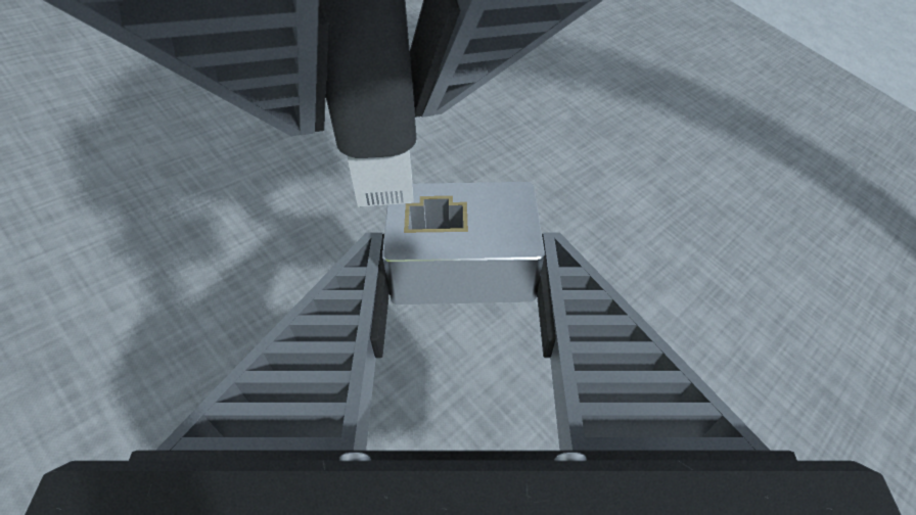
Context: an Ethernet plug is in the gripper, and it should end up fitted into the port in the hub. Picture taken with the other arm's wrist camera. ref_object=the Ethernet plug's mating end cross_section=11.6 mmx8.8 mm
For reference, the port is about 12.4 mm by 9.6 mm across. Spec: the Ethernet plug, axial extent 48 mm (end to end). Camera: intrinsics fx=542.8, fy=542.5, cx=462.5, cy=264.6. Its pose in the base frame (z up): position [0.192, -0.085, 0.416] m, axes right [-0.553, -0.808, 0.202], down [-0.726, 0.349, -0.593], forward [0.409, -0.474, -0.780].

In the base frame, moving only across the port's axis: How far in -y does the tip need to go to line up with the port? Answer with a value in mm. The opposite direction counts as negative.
+9.6
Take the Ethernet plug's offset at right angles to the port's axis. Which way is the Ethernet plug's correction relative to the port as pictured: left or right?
Right
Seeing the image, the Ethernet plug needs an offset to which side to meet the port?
The right
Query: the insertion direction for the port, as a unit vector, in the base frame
[-0.14, -0.15, -0.98]
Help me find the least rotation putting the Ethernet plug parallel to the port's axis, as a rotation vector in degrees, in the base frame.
[0, 0, 0]
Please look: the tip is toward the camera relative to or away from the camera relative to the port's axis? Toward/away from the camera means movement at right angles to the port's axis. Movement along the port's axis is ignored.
toward
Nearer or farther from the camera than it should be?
nearer
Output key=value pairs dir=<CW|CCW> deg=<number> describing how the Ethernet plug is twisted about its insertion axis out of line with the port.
dir=CCW deg=4
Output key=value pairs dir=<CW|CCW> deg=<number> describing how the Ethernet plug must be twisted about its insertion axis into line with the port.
dir=CW deg=4
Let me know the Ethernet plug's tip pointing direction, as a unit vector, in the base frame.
[-0.14, -0.15, -0.98]
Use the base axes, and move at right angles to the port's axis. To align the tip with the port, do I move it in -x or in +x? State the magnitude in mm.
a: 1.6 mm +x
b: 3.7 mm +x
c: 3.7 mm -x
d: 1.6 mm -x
c
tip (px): [385, 194]
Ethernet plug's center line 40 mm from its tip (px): [357, 7]
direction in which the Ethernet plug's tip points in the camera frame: [0.00, 0.63, 0.78]
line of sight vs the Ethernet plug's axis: 47°
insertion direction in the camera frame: [0.00, 0.63, 0.78]
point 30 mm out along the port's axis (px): [429, 104]
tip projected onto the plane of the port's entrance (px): [390, 224]
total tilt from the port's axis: 0°
